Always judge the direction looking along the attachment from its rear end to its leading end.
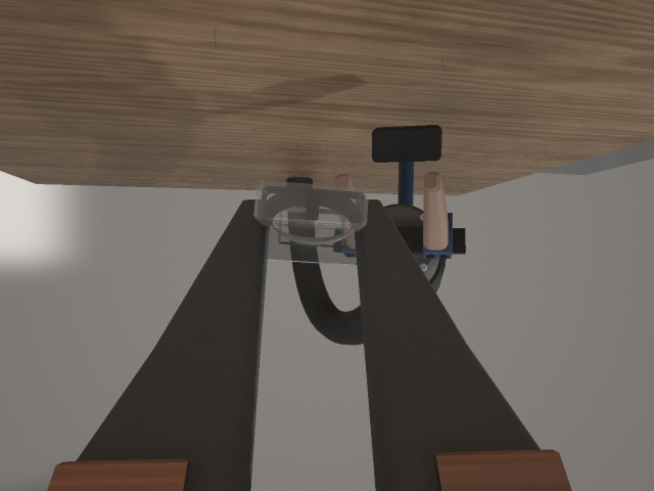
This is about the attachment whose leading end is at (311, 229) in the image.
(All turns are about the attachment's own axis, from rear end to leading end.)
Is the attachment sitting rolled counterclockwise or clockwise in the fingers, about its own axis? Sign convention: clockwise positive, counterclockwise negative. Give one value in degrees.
4

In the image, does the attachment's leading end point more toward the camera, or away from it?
Away

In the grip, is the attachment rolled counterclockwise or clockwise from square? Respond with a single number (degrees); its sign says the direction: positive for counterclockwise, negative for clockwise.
-4
